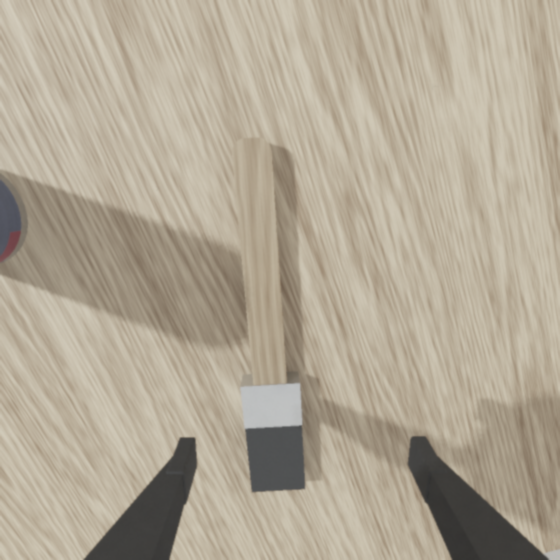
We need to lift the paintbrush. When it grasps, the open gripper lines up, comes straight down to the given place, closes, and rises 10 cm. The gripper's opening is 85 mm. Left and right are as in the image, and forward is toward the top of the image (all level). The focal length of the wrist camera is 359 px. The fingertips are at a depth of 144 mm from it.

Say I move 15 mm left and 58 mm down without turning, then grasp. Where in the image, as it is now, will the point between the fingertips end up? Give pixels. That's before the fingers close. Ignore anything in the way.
(269, 376)

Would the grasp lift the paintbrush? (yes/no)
yes
